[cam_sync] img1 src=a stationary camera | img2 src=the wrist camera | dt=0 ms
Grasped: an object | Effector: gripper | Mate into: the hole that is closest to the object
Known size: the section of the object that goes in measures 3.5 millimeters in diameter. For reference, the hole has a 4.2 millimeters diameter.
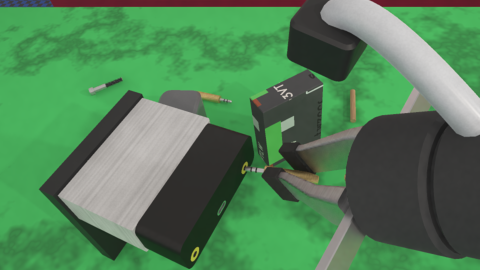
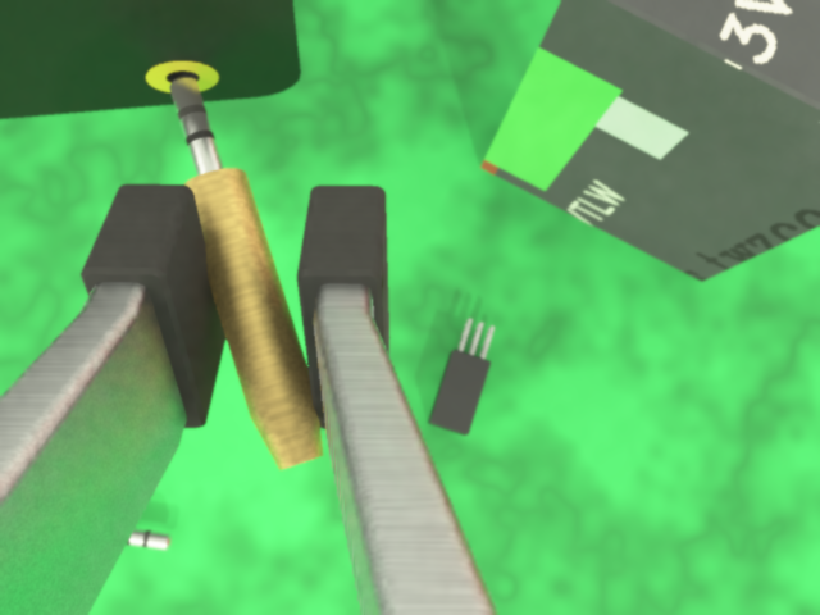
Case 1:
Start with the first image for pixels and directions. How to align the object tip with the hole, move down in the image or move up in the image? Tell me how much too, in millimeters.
0 mm
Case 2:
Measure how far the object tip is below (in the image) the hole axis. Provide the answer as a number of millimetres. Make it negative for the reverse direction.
0
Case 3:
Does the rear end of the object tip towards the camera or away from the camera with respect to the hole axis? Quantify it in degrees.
away, 6°
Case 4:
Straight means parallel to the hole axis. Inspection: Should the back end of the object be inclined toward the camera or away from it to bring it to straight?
The back end should be inclined 6° toward the camera.
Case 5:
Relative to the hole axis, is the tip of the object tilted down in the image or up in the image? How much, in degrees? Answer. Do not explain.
down, 10°
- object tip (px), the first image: (245, 168)
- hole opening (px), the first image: (244, 167)
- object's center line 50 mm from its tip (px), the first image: (318, 180)
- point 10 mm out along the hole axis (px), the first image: (257, 172)
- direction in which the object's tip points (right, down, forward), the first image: [-0.95, -0.13, 0.27]
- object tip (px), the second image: (182, 81)
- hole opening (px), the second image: (182, 77)
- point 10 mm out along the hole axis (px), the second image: (189, 152)
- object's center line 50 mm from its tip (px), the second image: (301, 461)
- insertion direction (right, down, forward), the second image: [-0.13, -0.98, 0.16]
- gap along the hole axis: 0 mm
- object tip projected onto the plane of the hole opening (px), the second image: (181, 78)
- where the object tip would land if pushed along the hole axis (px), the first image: (244, 168)
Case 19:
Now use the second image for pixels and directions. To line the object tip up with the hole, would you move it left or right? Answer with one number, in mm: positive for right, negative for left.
0
